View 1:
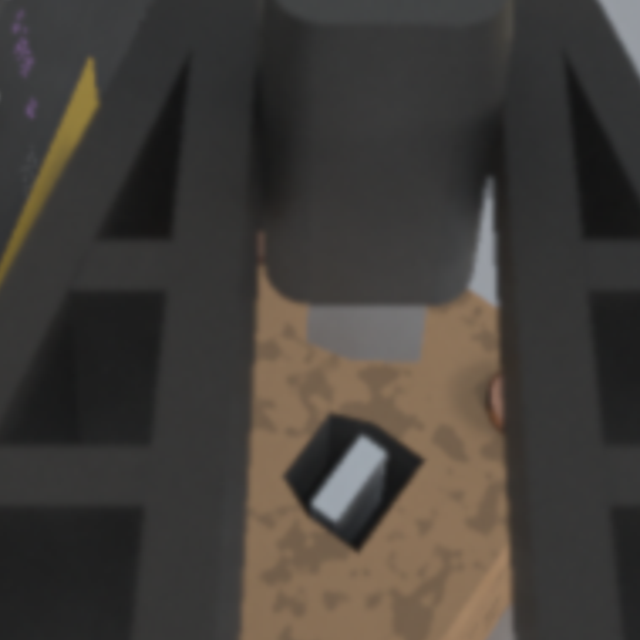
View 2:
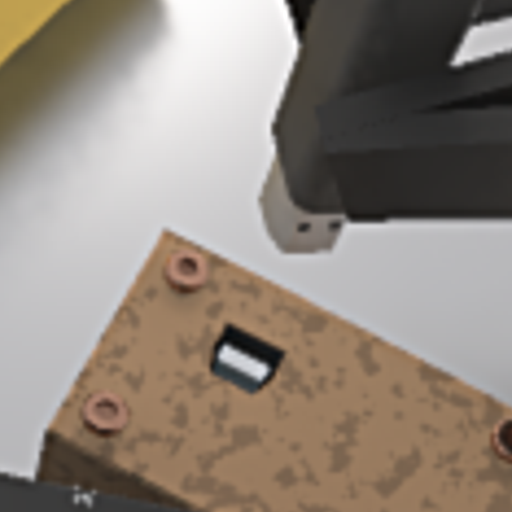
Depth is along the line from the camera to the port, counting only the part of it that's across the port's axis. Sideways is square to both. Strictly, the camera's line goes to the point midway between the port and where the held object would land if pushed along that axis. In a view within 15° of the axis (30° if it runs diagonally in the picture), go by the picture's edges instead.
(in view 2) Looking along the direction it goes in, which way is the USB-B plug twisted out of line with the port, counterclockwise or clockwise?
It's twisted 36° counterclockwise out of line.
